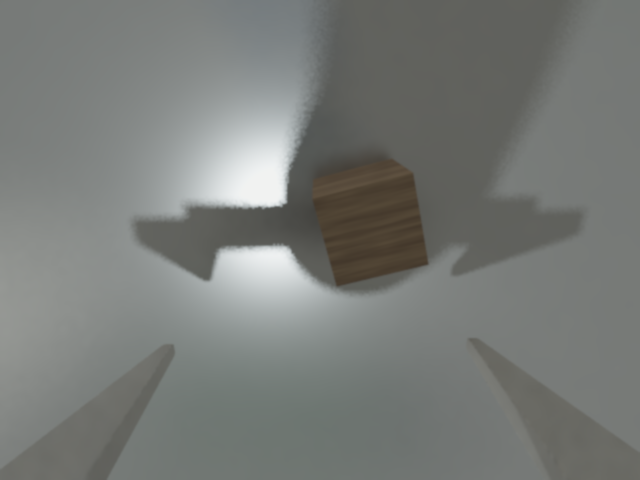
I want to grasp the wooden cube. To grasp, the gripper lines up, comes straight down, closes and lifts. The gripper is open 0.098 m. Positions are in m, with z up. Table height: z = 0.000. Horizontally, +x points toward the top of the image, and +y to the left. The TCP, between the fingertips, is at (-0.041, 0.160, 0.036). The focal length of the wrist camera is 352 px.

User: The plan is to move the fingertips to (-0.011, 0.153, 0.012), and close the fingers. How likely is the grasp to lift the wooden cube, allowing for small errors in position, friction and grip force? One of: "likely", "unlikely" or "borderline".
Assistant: likely

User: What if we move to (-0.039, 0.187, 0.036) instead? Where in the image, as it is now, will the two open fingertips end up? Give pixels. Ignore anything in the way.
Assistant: (89, 343) and (384, 337)

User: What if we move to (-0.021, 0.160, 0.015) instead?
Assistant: (187, 268) and (451, 263)

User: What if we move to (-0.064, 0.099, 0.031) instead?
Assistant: (351, 389) and (613, 383)
